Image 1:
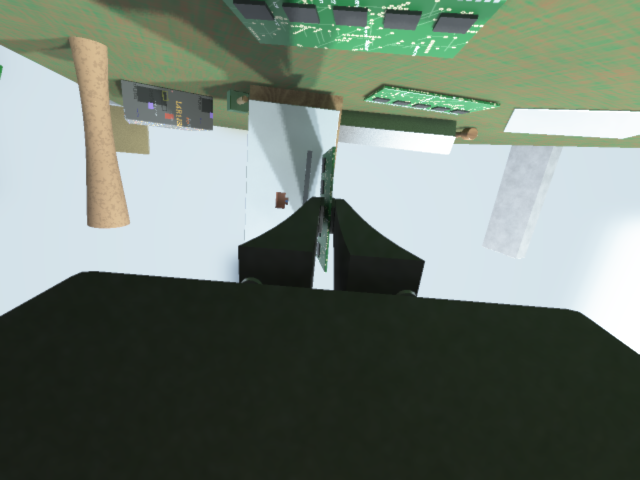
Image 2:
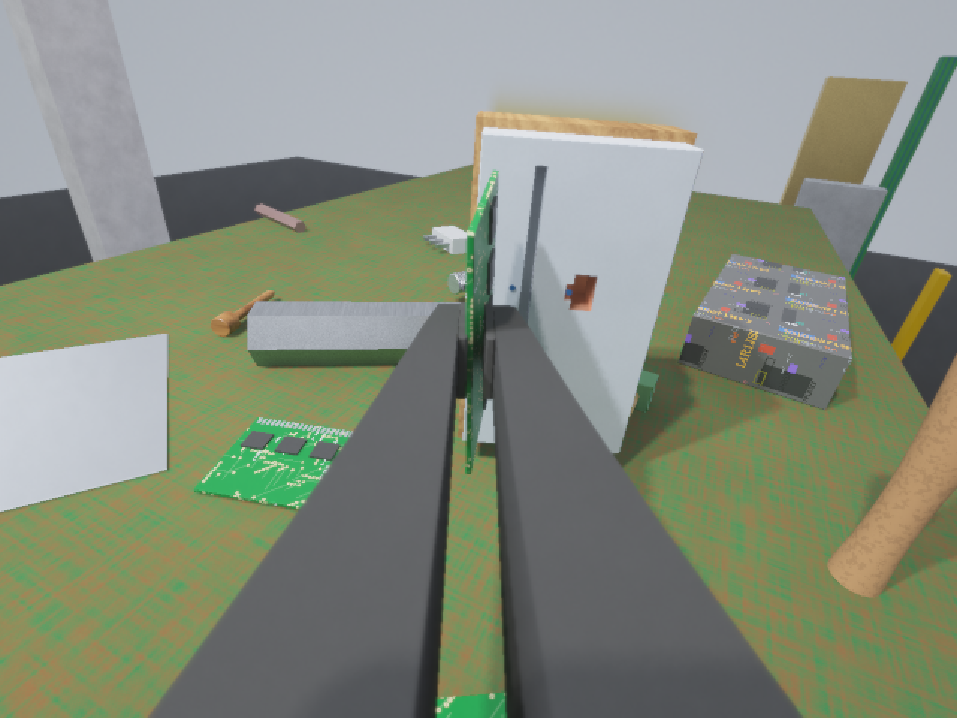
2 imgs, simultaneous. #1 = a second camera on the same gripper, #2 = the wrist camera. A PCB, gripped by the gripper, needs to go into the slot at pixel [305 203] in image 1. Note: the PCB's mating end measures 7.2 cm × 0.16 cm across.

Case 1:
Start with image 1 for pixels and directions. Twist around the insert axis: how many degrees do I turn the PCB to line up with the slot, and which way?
2.0°, clockwise
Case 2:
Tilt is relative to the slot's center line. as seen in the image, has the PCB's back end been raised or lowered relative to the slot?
it's been raised.
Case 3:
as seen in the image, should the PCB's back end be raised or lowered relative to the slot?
it should be lowered.
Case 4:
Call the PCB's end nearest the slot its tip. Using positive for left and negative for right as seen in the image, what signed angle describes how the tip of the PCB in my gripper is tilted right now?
6.0°
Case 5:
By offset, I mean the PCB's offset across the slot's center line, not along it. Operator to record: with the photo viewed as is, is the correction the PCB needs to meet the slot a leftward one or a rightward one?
Leftward
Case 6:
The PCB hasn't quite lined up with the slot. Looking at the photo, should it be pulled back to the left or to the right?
It should be pulled back to the left.
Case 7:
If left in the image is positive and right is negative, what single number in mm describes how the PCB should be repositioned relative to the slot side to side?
+11 mm
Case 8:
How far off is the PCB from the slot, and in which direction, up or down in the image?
2 mm down
